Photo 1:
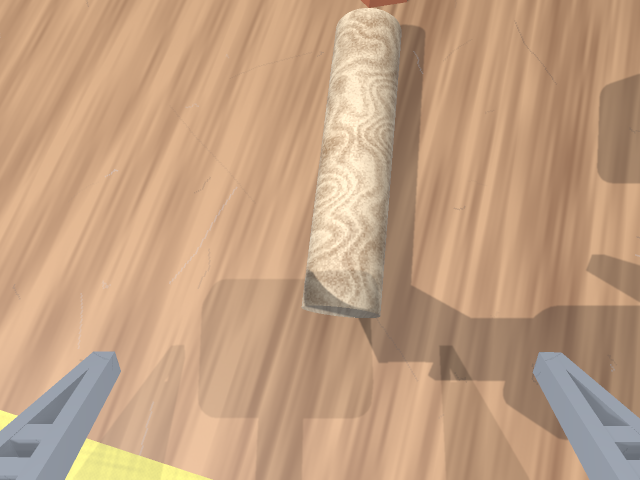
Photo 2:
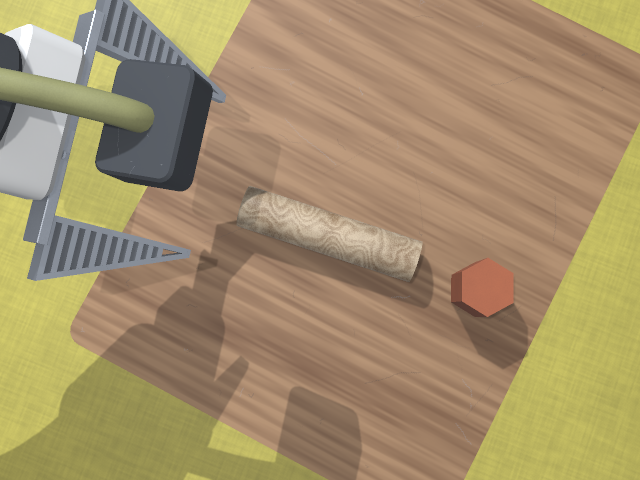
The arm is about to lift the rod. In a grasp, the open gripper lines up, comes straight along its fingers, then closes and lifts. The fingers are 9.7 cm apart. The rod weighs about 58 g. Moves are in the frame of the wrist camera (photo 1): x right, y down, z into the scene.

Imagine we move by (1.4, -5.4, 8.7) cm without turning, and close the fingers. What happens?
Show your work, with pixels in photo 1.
Open fingertips: (242, 181) and (467, 180)
Their height above the table: 1.3 cm
Way in: clear.
The fingers overlap it by 2.8 cm from their tips.
Width at the pads: 3.1 cm
Once gripped, the pads press on it about 5° from head-on.
Weight: about 58 g
Center of mass: (355, 159)
The pads can hold that.
Answer: It's held firmly, and lifts cleanly.

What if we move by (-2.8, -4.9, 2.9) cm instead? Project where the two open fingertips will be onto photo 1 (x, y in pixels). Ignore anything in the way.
(69, 169) and (394, 168)
